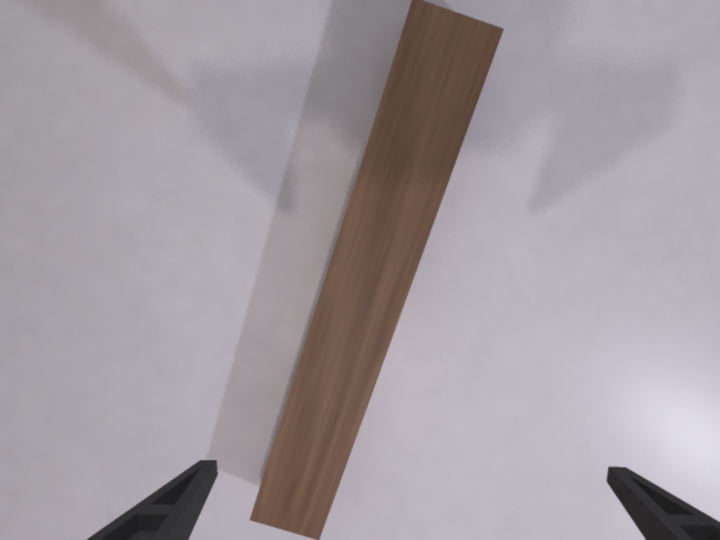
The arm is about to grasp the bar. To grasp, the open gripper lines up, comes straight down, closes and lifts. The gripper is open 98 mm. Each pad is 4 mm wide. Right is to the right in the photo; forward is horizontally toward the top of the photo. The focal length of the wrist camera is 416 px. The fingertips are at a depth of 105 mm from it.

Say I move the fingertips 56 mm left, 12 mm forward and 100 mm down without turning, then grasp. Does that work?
No.

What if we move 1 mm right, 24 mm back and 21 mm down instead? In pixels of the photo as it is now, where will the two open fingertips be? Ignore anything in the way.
[248, 490] and [562, 495]

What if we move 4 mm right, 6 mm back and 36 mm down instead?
[269, 411] and [558, 415]

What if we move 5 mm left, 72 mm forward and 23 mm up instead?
[106, 176] and [712, 175]
